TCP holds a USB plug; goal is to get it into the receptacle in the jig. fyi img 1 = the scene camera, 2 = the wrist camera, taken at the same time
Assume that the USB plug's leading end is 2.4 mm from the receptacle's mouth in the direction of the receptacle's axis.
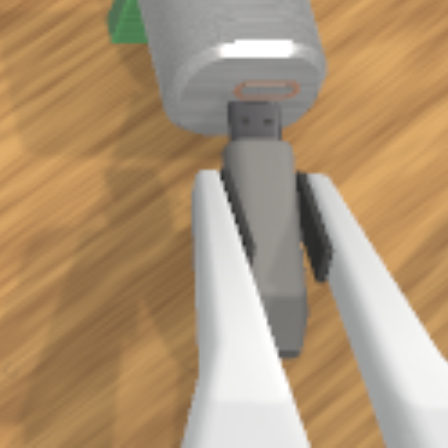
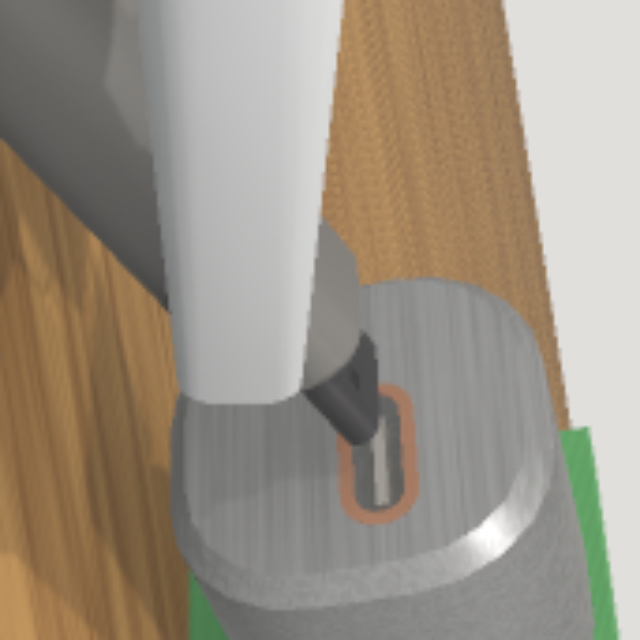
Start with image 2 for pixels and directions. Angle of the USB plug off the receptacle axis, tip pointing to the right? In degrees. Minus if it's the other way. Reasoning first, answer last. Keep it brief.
Tip at (362,393)
30 mm back along its center line: (66,59)
If it were straight, that would be at (228,19)
The difference has a component of 169.0 px to the left
At about 20.33 px/mm, that's 169.0 / 20.33 = 8.3 mm
Its rear end leans asin(8.3 / 30) = 16° that way, so its tip points to the right
=> 16
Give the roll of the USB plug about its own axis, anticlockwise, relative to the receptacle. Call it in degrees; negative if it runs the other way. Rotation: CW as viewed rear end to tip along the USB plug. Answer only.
1
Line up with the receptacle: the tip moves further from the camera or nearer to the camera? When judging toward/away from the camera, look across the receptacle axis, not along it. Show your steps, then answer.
Image 2: tip at (362,393), receptacle at (377,452)
Image 1: tip at (252,103), receptacle at (266,89)
Let g be the gap along the axis, d the offset away from image 2's camera, and s the offset to the right in image 2
s ≈ 0.4 mm
In image 2 it looks 3.7 mm out along the axis: 0.61 g + 0.79 d = 3.7
In image 1 it looks 1.5 mm out along the axis: 0.83 g - 0.09 d - 0.54 s = 1.5
Solving: g = 2.4 mm, d = 2.8 mm
=> Nearer
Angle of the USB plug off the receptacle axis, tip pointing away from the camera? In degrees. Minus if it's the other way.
-7
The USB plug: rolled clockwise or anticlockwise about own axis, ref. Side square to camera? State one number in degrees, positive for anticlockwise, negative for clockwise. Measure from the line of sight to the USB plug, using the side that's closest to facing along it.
-28
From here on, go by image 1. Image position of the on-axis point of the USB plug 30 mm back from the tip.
(269,293)
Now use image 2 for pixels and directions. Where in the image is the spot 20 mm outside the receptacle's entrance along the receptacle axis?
(297,233)
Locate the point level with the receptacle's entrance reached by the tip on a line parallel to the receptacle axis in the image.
(371,417)
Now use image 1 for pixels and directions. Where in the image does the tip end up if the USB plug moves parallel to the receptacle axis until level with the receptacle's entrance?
(249,90)
